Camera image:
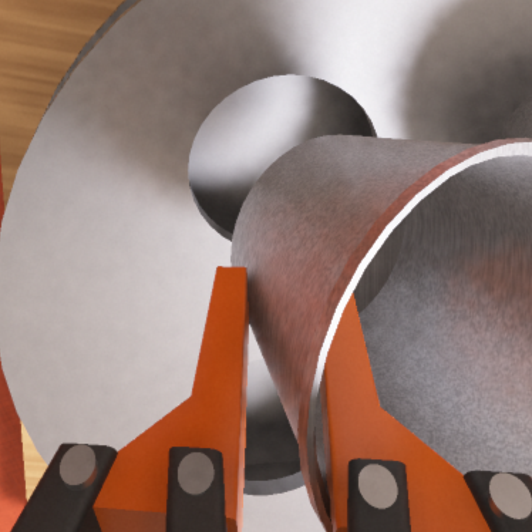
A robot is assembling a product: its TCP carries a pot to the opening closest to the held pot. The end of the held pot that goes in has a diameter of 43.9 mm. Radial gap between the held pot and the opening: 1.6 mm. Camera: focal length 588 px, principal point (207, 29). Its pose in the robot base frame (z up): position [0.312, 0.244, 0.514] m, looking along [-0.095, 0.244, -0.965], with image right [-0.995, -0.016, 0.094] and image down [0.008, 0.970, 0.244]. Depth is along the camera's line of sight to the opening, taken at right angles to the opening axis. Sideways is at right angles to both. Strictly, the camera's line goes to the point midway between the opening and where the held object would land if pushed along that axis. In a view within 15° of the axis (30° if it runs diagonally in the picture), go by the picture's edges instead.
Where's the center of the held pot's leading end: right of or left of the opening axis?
right
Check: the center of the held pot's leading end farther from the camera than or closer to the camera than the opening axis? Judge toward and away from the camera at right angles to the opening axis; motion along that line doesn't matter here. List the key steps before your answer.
Leading end at (324, 236), opening at (285, 167)
Gap along the axis ≈ 20.8 mm
Pushed straight in, it lands at (300, 187)
Its miss has a component of 24.0 px farther from the camera
Scale that way ≈ 3.66 px/mm
Offset = 24.0 / 3.66 = 6.6 mm
Answer: farther
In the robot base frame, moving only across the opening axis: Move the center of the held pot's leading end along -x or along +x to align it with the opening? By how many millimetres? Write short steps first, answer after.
Move right ≈ -1.1 mm, along [-0.90, -0.44, 0.00]
Move farther from the camera ≈ -6.6 mm, along [-0.44, 0.90, 0.00]
x: -1.1 × -0.9 + -6.6 × -0.44 = 3.9 mm
Answer: 3.9 mm +x
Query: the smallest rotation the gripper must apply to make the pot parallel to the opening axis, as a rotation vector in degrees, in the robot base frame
[-8, 18, 0]
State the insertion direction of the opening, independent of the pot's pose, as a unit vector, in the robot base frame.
[0.00, 0.00, -1.00]
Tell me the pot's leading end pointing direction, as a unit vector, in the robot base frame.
[0.31, 0.13, -0.94]
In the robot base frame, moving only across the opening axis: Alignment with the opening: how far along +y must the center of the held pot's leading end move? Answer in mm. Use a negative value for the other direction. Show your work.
Move right ≈ -1.1 mm, along [-0.90, -0.44, 0.00]
Move farther from the camera ≈ -6.6 mm, along [-0.44, 0.90, 0.00]
y: -1.1 × -0.44 + -6.6 × 0.9 = -5.5 mm
Answer: -5.5
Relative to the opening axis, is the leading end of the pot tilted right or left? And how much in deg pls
20 degrees left
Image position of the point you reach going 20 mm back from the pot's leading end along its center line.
(389, 283)
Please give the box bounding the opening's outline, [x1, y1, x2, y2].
[189, 75, 379, 252]
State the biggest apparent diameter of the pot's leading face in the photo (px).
212
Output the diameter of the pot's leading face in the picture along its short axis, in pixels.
162
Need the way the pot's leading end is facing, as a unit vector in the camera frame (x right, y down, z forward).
[-0.40, -0.10, 0.91]
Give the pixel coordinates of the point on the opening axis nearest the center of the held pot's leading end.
(307, 214)
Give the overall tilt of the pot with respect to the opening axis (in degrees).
20
